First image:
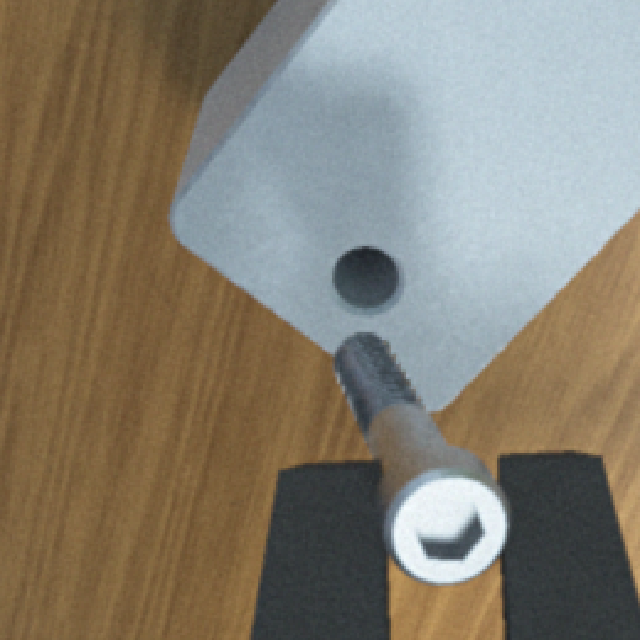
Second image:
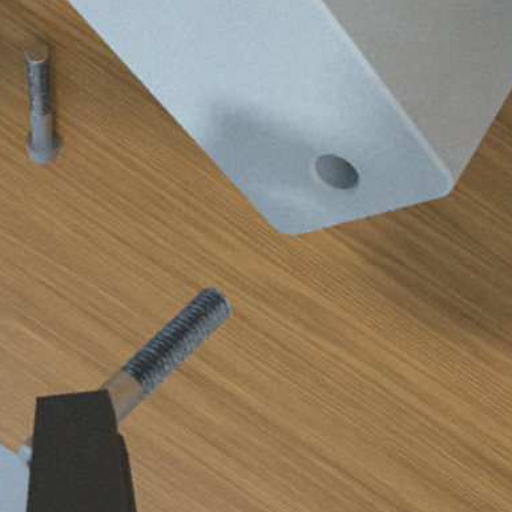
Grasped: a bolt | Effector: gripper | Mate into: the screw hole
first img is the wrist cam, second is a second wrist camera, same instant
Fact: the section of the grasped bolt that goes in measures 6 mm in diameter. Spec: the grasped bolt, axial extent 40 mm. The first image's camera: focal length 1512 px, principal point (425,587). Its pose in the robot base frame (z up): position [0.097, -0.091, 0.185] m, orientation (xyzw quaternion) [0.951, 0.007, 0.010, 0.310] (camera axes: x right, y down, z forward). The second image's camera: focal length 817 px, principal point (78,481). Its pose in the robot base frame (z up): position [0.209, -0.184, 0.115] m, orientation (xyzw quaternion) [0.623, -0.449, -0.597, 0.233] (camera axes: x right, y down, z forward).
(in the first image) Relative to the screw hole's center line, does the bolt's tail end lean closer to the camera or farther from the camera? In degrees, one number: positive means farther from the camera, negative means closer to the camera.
-10.4
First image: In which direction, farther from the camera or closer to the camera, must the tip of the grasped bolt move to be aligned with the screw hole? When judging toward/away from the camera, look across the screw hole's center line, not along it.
Farther
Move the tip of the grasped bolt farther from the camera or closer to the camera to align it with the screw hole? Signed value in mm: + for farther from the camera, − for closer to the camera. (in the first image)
5.0
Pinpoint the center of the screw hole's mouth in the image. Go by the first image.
(365,280)
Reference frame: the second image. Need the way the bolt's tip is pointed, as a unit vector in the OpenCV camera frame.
[0.68, -0.67, 0.30]
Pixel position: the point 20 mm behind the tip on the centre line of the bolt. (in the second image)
(131,383)
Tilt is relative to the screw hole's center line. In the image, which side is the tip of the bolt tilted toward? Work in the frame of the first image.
Left
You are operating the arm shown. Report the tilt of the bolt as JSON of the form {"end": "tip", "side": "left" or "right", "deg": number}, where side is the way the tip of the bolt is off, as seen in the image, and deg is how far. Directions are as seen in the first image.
{"end": "tip", "side": "left", "deg": 9.5}
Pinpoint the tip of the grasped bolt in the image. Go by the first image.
(363,360)
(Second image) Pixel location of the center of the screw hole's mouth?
(334,175)
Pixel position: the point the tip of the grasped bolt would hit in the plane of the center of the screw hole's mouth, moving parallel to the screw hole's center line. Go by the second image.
(306,161)
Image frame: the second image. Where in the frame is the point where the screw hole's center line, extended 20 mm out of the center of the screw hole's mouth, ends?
(273,273)
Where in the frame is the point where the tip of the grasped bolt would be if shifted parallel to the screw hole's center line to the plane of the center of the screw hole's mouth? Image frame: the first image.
(368,238)
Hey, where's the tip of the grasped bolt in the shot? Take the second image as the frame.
(217,301)
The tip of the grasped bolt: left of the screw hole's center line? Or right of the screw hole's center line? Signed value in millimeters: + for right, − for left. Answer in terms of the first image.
0.1
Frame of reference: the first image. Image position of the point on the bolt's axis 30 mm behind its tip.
(424,479)
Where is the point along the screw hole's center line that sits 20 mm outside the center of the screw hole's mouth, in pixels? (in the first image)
(362,365)
